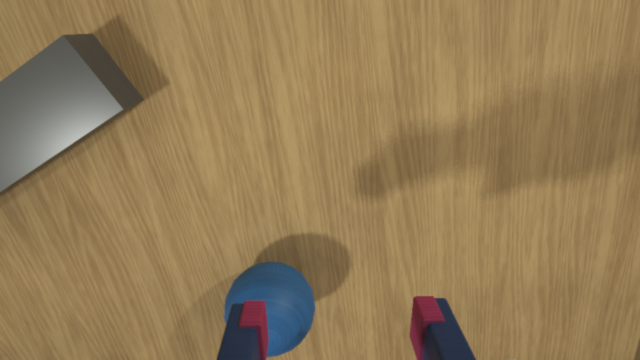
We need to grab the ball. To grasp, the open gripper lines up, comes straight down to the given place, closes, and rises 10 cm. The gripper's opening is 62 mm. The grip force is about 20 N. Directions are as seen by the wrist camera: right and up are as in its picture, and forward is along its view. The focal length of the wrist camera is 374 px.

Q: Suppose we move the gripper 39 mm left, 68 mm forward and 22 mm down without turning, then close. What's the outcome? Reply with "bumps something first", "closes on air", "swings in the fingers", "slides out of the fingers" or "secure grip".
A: secure grip

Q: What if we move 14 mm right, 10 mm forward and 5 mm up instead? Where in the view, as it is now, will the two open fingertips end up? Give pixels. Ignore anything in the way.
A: (300, 302) and (435, 298)

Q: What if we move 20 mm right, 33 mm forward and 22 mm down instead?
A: (314, 340) and (433, 336)

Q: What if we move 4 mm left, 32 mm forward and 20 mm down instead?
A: (268, 335) and (388, 332)

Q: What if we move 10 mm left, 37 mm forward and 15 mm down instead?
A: (258, 323) and (376, 320)
